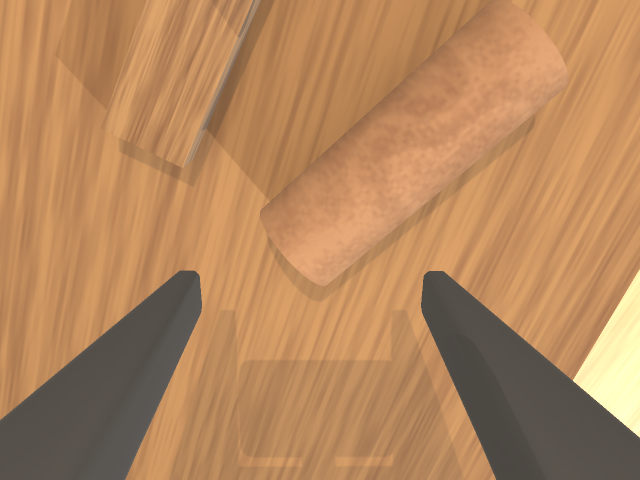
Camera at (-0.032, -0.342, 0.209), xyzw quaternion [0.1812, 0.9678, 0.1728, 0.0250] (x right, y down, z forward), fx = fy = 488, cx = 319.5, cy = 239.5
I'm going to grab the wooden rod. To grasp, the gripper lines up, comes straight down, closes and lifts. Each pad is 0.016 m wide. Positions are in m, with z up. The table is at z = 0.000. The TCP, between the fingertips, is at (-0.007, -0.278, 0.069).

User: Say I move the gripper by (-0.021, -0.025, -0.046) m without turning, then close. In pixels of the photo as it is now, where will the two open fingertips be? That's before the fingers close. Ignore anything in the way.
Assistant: (248, 163) and (430, 164)

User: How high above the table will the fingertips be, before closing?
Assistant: 0.023 m

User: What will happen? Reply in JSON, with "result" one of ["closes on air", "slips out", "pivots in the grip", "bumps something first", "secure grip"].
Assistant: {"result": "bumps something first"}

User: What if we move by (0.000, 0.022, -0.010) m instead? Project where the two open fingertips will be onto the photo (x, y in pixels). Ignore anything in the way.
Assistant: (235, 329) and (434, 329)

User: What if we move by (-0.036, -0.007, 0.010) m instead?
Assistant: (297, 244) and (543, 244)

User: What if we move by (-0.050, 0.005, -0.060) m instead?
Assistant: (344, 198) and (509, 199)

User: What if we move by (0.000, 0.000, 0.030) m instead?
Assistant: (176, 341) and (446, 341)

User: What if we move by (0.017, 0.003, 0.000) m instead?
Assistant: (158, 317) and (375, 317)

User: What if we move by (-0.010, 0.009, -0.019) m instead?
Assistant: (249, 278) and (445, 279)

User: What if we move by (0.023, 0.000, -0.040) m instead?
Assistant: (170, 265) and (346, 265)

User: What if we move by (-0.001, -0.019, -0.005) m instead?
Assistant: (182, 233) and (406, 233)
